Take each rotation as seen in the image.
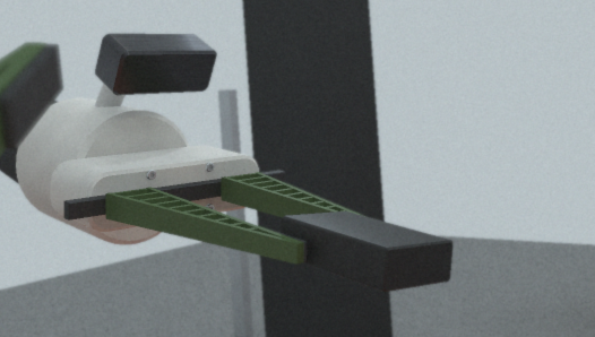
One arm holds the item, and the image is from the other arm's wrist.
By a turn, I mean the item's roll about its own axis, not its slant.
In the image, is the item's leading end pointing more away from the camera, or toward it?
toward
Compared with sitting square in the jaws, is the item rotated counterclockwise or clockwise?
clockwise
